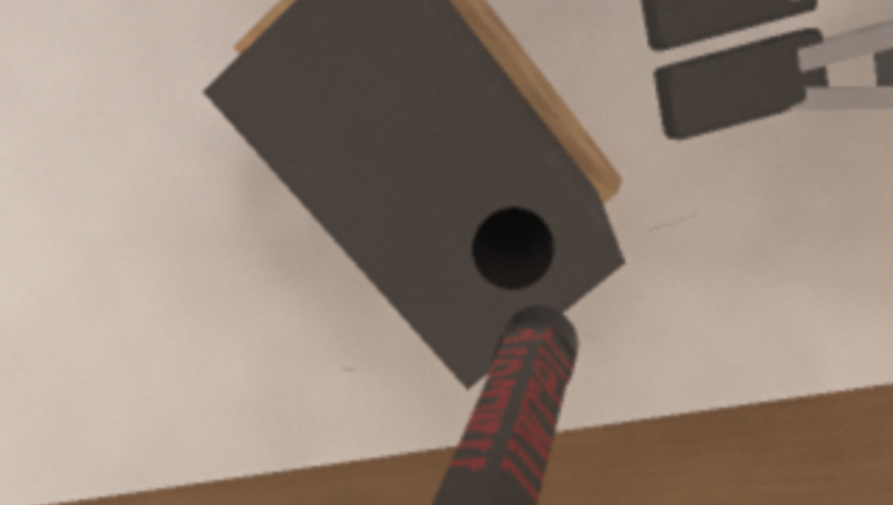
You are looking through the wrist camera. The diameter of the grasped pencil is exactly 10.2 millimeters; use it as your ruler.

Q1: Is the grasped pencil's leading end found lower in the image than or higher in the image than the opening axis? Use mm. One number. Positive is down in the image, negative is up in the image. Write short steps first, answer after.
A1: Leading end at [540, 342], opening at [513, 249]
Gap along the axis ≈ 29.2 mm
Pushed straight in, it lands at [531, 281]
Its miss has a component of 32.6 px down in the image
Scale that way ≈ 6.71 px/mm
Offset = 32.6 / 6.71 = 4.9 mm
Answer: 4.9

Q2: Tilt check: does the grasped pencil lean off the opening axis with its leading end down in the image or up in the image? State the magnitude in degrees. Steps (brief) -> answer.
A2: Leading end at [540, 342]
50 mm back along its center line: [493, 479]
If it were straight, that would be at [563, 503]
The difference has a component of 21.6 px up in the image
At about 9.38 px/mm, that's 21.6 / 9.38 = 2.3 mm
Its rear end leans asin(2.3 / 50) = 3° that way, so its leading end points down in the image
Answer: down, 3°

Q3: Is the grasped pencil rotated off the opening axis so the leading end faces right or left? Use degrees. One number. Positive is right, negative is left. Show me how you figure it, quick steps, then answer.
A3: Leading end at [540, 342]
50 mm back along its center line: [493, 479]
If it were straight, that would be at [563, 503]
The difference has a component of 70.0 px left
At about 10.24 px/mm, that's 70.0 / 10.24 = 6.8 mm
Its rear end leans asin(6.8 / 50) = 8° that way, so its leading end points right
Answer: 8

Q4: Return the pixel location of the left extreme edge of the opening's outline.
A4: [471, 249]

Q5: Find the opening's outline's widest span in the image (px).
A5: 84 px

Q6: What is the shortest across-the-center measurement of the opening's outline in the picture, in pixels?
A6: 82 px

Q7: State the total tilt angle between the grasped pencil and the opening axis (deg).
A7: 8°
